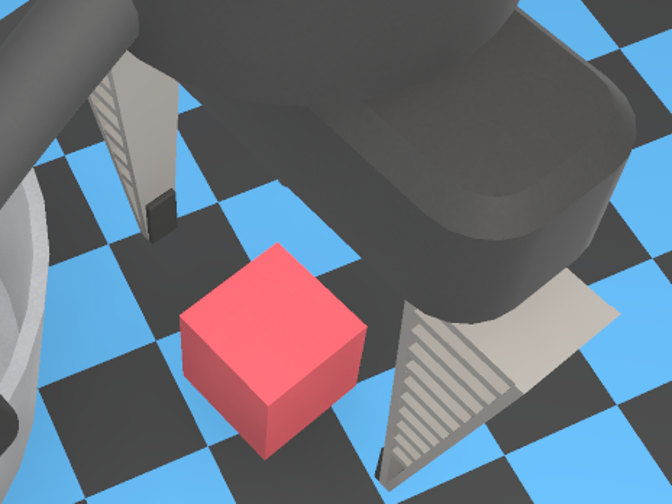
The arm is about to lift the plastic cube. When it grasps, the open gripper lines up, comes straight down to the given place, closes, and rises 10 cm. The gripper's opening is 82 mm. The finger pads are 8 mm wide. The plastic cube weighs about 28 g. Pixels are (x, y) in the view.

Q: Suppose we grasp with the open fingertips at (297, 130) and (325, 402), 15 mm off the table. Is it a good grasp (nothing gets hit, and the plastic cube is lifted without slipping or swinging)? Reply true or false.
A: false
